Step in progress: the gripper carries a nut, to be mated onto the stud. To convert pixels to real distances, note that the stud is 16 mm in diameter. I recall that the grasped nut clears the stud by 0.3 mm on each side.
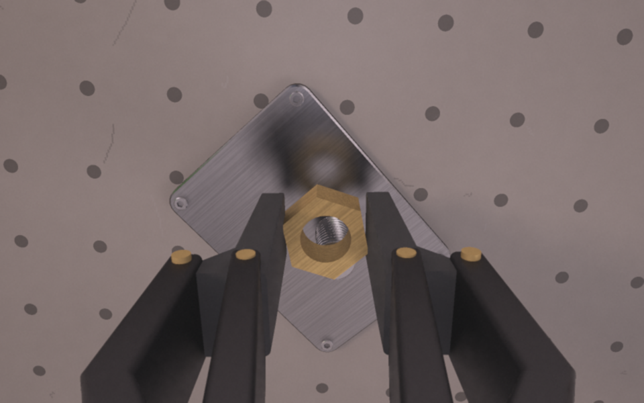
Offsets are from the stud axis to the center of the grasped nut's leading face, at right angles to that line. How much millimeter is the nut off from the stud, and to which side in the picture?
3.0 mm to the left
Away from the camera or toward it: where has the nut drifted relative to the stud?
Toward it
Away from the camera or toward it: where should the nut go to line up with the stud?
Away from it
